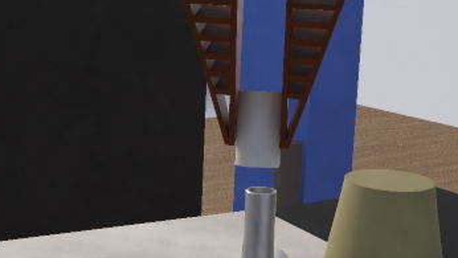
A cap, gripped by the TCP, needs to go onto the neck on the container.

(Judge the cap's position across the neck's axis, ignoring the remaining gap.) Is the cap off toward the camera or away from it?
away
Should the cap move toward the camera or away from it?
toward
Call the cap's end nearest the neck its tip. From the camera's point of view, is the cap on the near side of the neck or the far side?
The far side.
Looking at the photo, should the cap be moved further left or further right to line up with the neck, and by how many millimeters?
Further right, 2 mm
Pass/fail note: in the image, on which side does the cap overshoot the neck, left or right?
Left
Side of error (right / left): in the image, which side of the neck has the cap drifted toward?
Left
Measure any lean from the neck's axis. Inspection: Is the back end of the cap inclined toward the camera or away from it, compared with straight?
The back end is inclined 9.6° away from the camera.
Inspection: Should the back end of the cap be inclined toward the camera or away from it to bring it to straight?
The back end should be inclined 9.6° toward the camera.
